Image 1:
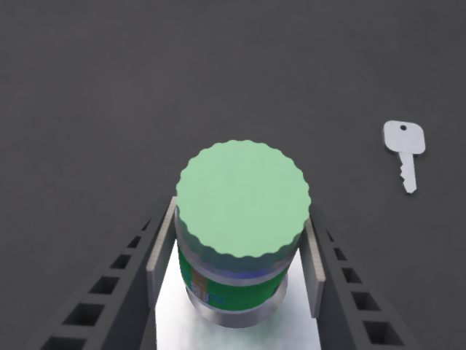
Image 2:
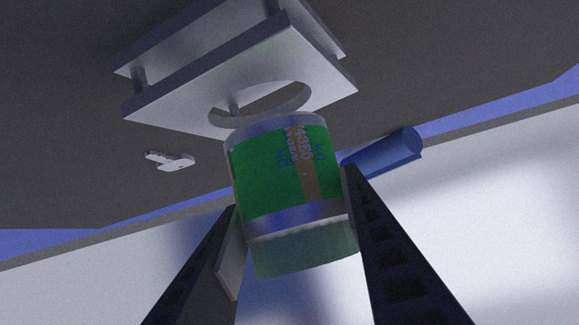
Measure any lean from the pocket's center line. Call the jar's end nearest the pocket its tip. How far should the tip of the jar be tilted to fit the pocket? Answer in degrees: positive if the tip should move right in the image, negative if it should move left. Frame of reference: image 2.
-2.0°
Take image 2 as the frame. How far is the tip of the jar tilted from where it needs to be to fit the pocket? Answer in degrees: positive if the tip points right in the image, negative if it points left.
+2.0°
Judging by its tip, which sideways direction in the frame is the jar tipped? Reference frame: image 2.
Right
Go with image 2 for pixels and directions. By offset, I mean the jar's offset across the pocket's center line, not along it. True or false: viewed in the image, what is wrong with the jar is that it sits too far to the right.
True
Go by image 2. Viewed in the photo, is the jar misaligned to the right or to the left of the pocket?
Right
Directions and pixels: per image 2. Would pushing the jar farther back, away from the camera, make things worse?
Yes
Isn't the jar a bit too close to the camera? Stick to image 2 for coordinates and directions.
No
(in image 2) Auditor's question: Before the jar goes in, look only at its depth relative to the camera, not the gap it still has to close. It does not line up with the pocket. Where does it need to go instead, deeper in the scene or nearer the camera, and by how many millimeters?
Nearer the camera, 0.8 mm
